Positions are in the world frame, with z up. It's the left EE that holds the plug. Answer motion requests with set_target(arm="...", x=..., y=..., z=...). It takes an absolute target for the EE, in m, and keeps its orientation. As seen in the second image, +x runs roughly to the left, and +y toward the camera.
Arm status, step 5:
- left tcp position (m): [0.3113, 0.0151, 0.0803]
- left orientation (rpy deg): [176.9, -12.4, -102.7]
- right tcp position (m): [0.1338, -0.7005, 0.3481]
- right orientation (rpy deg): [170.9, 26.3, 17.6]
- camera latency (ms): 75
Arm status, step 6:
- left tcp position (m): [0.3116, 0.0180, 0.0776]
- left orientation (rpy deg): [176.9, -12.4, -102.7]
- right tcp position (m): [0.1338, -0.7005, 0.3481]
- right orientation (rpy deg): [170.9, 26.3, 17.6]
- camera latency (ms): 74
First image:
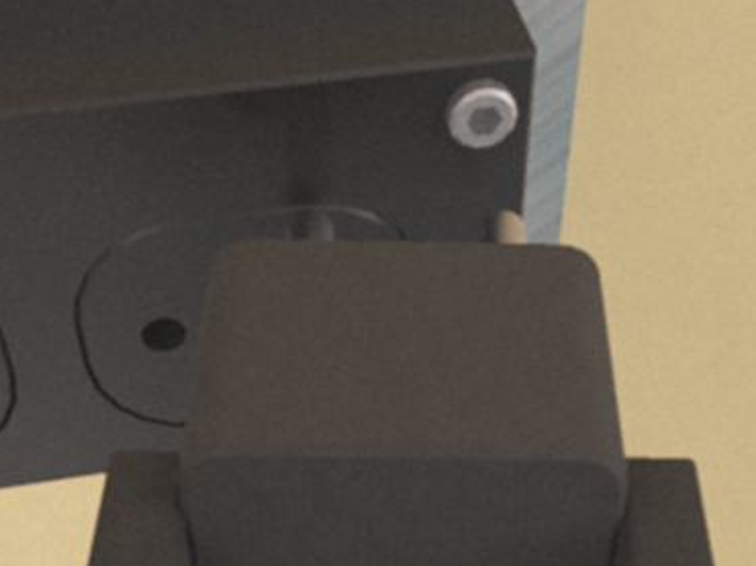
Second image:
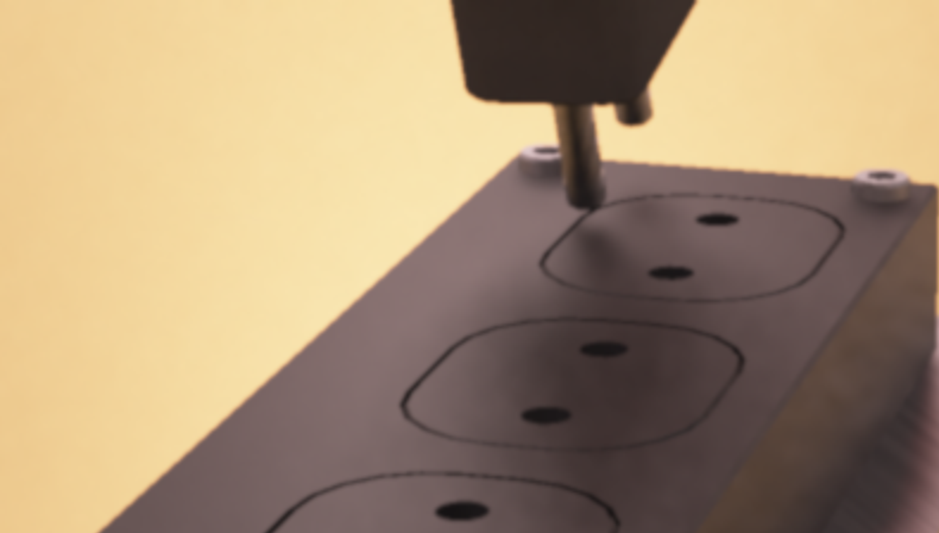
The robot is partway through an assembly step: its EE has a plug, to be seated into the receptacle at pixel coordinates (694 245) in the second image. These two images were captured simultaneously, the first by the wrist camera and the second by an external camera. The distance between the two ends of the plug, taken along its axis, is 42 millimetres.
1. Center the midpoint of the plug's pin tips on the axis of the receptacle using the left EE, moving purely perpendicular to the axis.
set_target(arm="left", x=0.3017, y=0.0363, z=0.0776)
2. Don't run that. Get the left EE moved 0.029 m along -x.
set_target(arm="left", x=0.2826, y=0.0180, z=0.0776)
